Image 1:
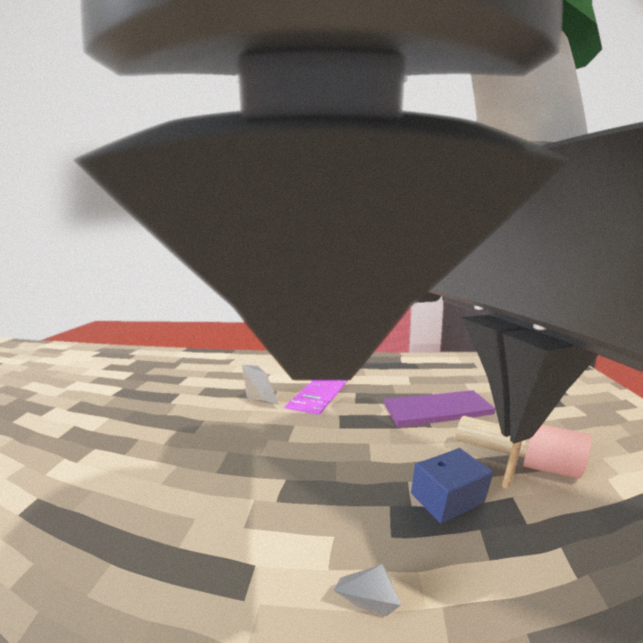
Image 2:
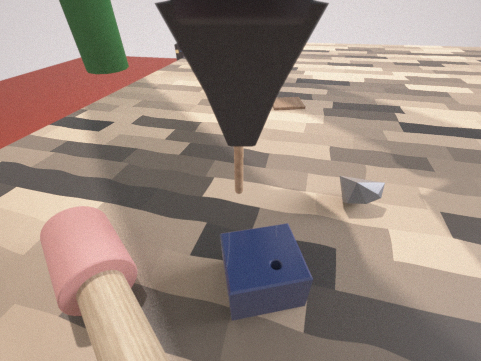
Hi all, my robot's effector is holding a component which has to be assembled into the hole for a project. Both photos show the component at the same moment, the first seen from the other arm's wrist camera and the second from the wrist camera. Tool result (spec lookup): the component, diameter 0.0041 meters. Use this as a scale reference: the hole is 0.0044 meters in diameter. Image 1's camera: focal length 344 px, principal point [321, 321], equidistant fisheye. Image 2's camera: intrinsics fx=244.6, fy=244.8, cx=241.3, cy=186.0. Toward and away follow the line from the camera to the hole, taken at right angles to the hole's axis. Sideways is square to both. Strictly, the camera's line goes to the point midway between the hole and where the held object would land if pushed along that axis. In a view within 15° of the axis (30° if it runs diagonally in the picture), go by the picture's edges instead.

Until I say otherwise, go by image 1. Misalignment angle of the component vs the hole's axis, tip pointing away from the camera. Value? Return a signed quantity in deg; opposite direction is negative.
0.7
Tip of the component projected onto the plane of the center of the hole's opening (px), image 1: [502, 497]
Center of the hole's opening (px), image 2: [275, 264]
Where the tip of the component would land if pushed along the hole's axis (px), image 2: [239, 201]
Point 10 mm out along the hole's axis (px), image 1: [444, 448]
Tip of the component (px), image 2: [239, 192]
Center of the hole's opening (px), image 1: [442, 463]
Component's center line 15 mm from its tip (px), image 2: [238, 167]
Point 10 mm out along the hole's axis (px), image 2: [277, 248]
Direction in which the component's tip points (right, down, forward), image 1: [0.03, 0.98, 0.22]

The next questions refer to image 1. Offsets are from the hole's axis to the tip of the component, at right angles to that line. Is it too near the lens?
Yes

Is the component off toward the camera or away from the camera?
toward the camera
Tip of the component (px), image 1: [505, 487]
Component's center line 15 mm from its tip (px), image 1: [512, 461]

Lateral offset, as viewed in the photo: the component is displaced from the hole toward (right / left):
Right

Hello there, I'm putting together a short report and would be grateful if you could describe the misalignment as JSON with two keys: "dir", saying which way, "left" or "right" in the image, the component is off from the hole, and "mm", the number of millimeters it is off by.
{"dir": "right", "mm": 34.5}
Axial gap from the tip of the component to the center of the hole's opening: 0.0060 m

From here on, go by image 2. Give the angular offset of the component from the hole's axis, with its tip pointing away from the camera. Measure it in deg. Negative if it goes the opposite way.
-0.1

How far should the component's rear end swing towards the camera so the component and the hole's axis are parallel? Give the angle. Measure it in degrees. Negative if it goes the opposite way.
0.1
